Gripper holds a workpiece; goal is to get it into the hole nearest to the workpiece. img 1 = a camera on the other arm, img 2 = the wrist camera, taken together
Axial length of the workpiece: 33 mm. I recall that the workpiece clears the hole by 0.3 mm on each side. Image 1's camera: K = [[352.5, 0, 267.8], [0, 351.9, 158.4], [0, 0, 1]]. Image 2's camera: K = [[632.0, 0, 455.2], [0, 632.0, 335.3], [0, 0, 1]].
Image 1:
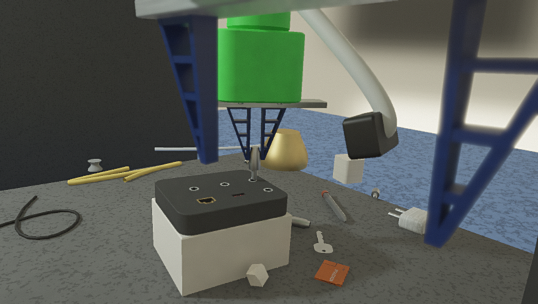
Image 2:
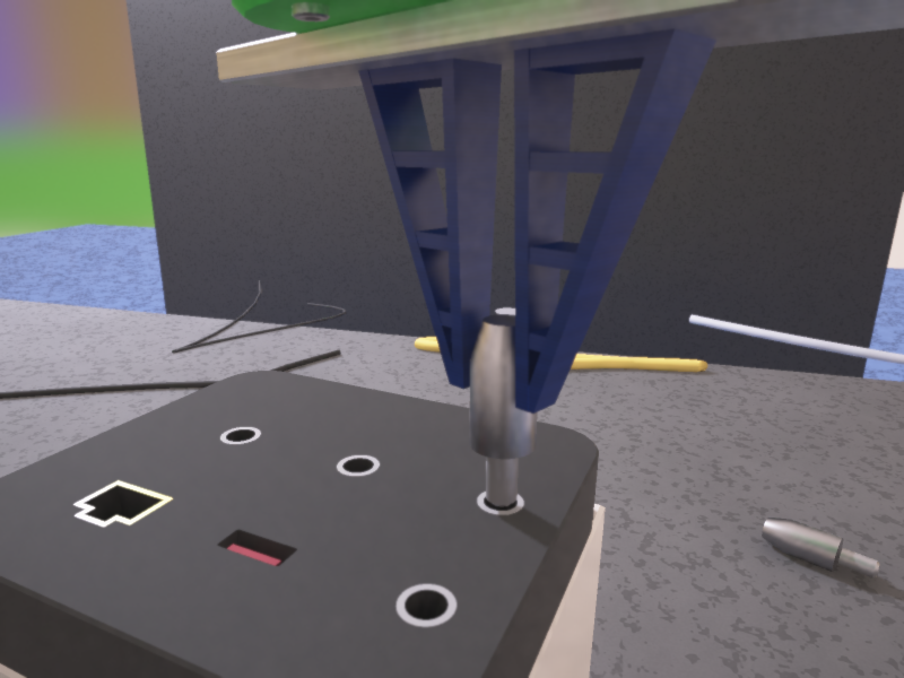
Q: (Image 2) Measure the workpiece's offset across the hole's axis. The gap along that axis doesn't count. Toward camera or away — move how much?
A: 2 mm away from the camera.
